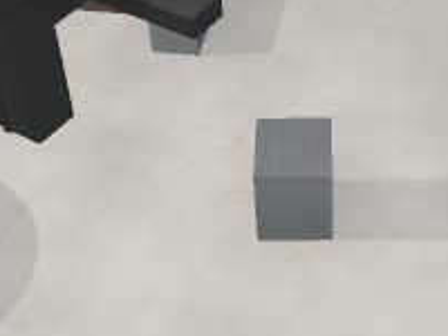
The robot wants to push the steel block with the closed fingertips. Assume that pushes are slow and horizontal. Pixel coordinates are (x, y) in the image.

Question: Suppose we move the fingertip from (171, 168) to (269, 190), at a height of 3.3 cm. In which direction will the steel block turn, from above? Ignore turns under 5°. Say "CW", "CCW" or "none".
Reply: CCW
